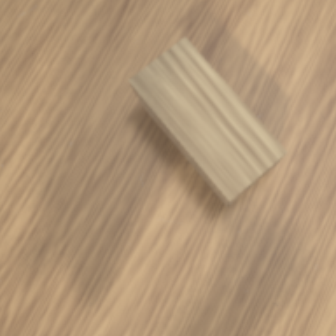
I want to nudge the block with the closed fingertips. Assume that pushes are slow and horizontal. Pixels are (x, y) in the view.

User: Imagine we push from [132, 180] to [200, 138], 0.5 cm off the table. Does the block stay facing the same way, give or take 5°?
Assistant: Yes.
